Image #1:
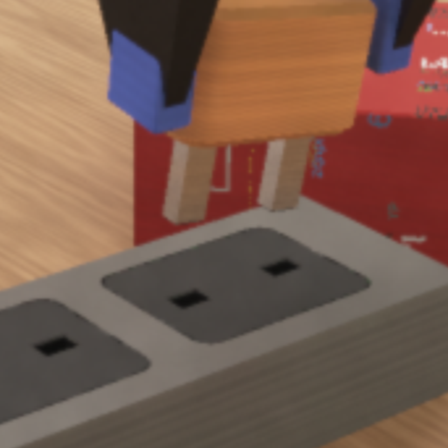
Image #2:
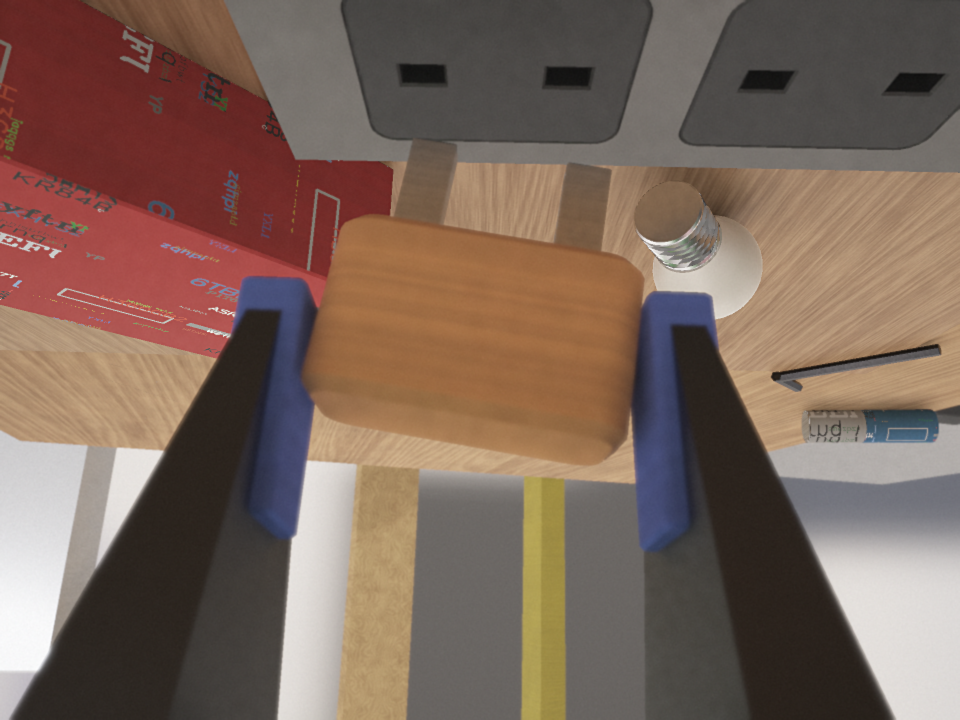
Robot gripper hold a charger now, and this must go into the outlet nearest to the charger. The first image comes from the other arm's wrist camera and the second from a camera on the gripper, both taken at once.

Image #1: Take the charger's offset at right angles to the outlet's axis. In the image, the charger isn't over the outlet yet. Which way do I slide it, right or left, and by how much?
Right, 1.3 mm
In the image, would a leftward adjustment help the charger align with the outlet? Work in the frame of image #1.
No
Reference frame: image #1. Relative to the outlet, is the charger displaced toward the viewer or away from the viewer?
Toward the viewer
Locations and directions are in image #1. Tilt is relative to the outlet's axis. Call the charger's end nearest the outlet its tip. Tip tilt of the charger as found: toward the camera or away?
As found, the tip is tilted 3.2° toward the camera.
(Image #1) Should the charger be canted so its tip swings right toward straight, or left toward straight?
Right
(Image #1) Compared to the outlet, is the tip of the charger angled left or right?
Left.
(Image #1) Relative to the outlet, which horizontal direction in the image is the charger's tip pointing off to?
Left
